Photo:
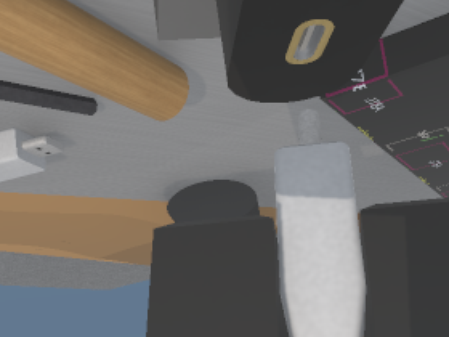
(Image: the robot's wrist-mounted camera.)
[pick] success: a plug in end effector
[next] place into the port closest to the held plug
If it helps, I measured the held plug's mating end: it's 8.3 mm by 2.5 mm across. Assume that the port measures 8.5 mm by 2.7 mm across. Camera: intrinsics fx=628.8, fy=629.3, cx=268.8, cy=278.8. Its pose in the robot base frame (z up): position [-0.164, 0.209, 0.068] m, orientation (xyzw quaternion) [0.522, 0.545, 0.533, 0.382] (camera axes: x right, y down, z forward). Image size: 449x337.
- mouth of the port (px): [308, 42]
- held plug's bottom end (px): [309, 131]
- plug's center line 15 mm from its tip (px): [318, 233]
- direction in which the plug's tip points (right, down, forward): [-0.03, -0.87, 0.49]
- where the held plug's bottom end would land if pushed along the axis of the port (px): [295, 43]

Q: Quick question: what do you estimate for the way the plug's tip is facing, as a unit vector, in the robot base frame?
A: [0.34, 0.16, -0.93]

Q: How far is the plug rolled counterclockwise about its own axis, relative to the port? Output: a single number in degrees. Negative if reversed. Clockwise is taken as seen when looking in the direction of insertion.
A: +14

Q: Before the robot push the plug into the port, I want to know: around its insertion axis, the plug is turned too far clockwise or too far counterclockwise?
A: Too far counterclockwise

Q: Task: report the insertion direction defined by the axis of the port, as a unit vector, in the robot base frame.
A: [0.00, 0.00, -1.00]

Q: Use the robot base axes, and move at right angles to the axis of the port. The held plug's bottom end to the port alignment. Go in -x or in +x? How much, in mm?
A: 0.0 mm

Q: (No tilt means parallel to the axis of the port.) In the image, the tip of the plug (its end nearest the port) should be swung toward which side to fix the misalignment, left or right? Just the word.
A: left

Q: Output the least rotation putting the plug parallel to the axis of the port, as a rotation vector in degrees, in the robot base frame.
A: [-9, 20, 0]

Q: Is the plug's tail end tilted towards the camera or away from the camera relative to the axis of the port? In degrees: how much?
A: 22 degrees towards

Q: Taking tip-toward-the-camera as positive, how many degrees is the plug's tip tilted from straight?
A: -22 degrees
